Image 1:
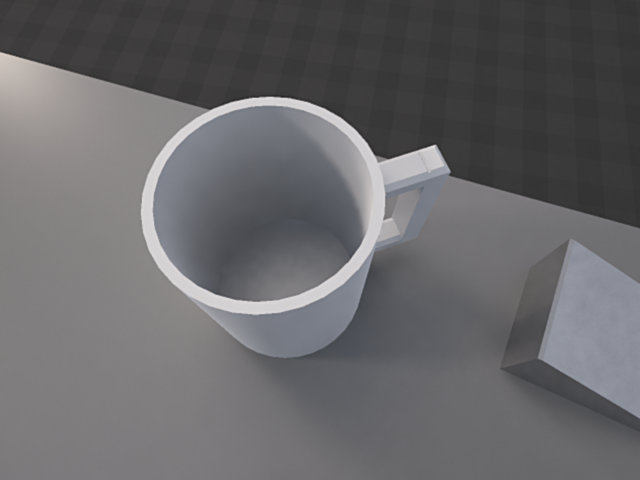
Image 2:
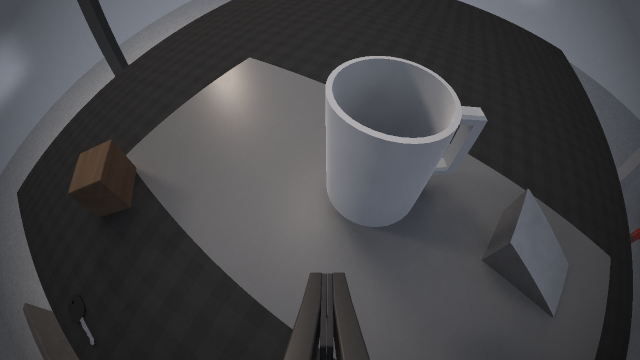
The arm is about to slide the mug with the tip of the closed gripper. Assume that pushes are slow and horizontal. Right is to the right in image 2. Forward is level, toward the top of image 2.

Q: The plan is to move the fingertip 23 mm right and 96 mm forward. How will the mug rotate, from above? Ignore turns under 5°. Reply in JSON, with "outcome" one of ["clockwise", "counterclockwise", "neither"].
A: {"outcome": "clockwise"}

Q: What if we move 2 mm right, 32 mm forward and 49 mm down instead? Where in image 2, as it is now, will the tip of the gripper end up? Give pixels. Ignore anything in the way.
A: (330, 249)

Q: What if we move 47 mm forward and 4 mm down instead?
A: (326, 197)

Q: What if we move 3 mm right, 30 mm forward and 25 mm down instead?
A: (332, 241)

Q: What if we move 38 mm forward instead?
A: (326, 210)
